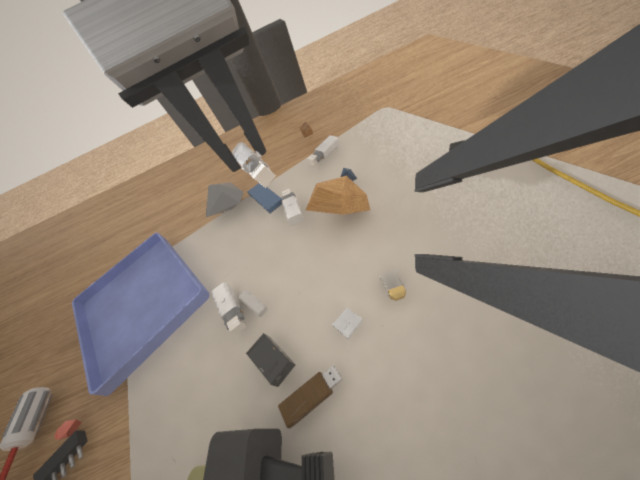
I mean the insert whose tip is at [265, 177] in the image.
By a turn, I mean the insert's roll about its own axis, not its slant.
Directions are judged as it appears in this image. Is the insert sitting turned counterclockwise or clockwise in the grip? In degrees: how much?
counterclockwise, 18°
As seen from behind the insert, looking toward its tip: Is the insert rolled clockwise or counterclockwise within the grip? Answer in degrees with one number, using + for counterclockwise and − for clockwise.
-18
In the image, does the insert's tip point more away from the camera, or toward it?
toward
